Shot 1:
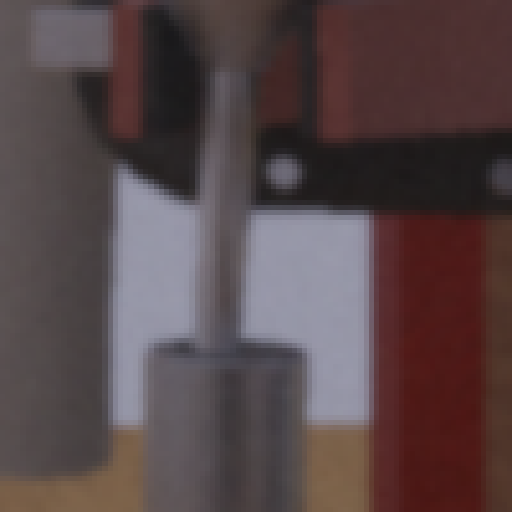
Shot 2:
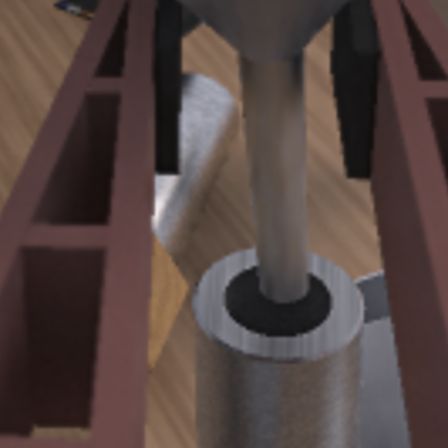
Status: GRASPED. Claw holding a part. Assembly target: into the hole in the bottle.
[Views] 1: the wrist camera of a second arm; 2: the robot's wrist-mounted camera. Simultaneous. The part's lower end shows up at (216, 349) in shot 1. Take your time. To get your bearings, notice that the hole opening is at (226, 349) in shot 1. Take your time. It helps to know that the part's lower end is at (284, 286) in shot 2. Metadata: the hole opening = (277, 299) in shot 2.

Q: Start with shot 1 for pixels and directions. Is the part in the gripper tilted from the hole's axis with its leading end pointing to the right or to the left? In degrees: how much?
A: left, 2.9°

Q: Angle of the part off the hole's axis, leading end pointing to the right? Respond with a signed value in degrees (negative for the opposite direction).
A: -2.9

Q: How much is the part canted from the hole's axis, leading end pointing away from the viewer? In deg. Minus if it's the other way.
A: 0.6

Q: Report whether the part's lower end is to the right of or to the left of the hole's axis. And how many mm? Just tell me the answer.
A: left, 1.1 mm

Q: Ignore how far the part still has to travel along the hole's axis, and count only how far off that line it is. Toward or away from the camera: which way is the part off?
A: Toward the camera

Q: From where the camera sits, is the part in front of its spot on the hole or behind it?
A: in front

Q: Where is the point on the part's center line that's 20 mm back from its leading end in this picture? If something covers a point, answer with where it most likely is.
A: (227, 166)

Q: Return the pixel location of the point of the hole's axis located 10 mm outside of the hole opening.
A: (227, 258)

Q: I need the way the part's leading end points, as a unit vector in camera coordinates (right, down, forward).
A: [-0.06, 1.00, -0.07]

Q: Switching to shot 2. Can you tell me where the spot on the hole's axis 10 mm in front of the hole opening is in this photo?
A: (278, 225)

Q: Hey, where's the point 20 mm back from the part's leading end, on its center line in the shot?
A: (275, 133)

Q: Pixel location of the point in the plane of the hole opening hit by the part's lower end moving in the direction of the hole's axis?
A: (284, 288)

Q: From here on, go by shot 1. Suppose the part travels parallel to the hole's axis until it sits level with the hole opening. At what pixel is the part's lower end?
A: (216, 351)
